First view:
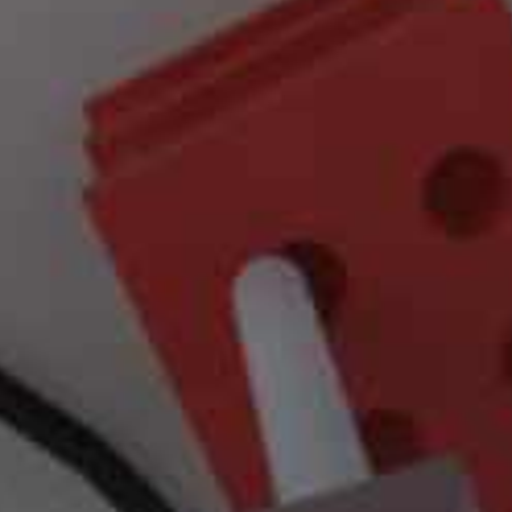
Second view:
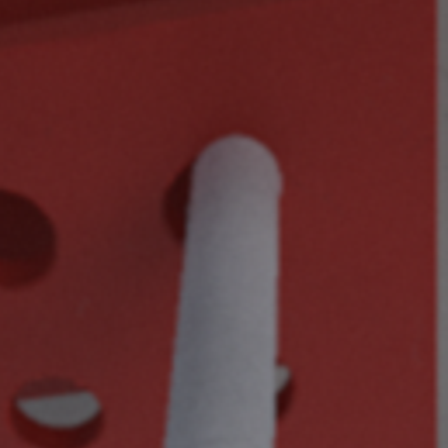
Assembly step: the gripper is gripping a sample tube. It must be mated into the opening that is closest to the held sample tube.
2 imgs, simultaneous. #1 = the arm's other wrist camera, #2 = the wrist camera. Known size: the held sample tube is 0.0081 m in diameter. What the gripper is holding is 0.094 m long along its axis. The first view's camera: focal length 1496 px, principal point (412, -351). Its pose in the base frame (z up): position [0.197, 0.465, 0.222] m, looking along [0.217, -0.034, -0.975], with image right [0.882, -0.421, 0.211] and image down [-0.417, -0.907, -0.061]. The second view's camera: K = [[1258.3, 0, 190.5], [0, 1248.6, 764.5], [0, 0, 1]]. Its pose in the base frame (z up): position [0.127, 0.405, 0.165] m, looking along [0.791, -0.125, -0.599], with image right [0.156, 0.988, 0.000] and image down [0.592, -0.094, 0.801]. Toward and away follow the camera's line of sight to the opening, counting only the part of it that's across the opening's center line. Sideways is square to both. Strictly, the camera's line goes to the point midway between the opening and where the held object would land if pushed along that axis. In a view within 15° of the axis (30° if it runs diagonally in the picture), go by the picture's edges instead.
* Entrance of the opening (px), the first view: (302, 289)
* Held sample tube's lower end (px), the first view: (267, 288)
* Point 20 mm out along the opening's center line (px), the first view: (329, 359)
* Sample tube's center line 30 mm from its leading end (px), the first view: (305, 419)
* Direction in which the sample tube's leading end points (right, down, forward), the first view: [-0.21, 0.01, 0.98]
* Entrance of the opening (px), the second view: (218, 210)
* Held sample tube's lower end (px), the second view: (236, 174)
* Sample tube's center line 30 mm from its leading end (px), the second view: (224, 361)
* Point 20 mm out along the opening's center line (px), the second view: (221, 330)
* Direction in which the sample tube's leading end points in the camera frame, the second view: [0.05, -0.79, 0.61]
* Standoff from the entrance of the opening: 0 mm
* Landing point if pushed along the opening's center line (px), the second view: (236, 173)
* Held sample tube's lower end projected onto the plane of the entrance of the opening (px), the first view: (267, 287)
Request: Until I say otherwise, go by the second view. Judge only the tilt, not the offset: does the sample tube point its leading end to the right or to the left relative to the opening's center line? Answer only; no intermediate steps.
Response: Right
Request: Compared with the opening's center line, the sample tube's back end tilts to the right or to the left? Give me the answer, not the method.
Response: Left
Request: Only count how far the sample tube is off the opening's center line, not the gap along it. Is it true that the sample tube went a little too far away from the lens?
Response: No
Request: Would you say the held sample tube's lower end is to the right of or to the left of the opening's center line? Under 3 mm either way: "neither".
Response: neither
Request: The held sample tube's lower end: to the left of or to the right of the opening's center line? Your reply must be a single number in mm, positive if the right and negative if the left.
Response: 2
